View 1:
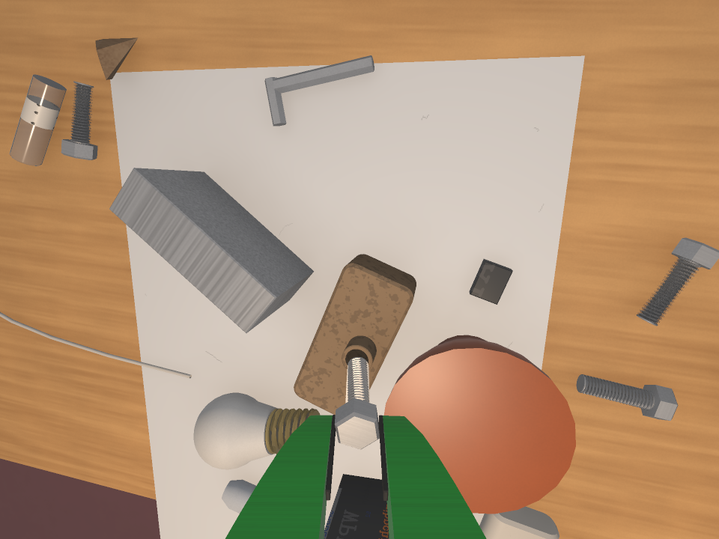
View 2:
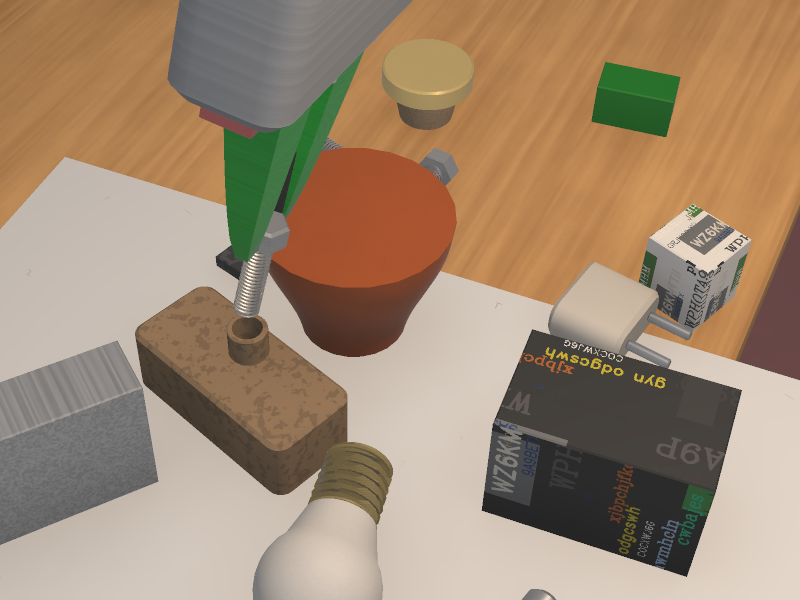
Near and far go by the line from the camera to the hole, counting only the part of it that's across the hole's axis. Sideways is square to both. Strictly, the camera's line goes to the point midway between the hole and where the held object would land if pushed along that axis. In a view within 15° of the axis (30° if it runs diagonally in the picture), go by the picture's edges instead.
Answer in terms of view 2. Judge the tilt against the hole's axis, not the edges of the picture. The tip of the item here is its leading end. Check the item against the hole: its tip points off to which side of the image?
Left
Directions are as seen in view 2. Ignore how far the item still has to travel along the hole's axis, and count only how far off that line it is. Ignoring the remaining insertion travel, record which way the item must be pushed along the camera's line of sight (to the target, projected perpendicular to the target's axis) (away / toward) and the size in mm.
Toward, 2 mm
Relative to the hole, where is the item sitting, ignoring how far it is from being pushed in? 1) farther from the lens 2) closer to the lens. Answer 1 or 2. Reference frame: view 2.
1
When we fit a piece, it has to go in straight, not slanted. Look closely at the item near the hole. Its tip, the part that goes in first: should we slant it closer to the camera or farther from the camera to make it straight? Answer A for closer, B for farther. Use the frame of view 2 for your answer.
B
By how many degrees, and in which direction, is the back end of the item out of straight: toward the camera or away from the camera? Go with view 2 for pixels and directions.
6°, away from the camera
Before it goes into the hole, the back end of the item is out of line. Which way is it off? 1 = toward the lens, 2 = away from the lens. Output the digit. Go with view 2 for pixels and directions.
2
